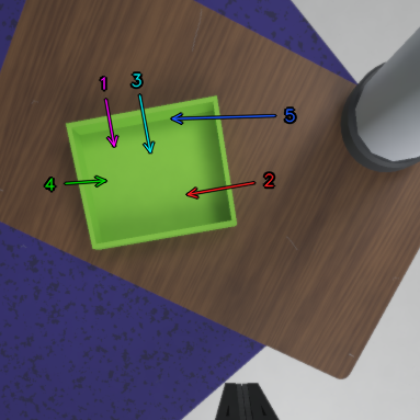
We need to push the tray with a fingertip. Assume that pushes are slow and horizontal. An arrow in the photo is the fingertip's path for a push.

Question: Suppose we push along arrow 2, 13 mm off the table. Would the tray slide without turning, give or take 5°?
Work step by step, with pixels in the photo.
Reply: The push goes from [254, 182] to [187, 194].
In the photo, it goes mostly left.
The center of mass is at [155, 178].
The push's line passes below the center of mass.
Pushing left, below the center of mass, turns it clockwise.
Answer: No
